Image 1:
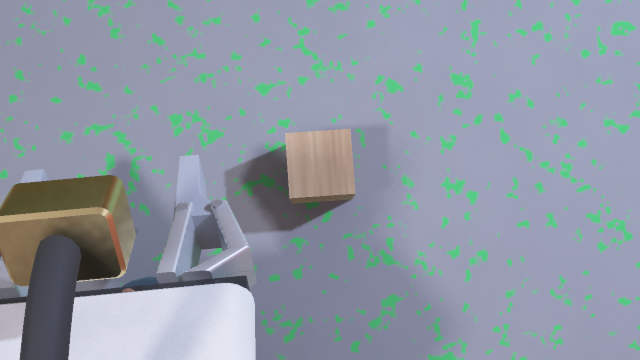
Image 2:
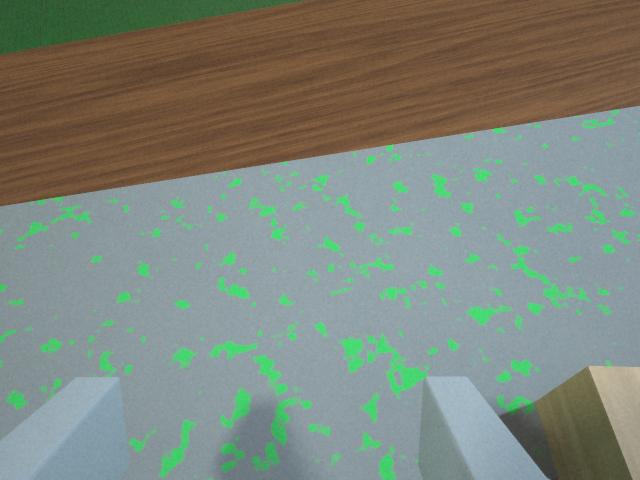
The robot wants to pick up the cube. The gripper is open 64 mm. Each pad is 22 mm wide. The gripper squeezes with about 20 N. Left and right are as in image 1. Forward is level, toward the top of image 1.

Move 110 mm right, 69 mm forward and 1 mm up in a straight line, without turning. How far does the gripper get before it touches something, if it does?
All the way
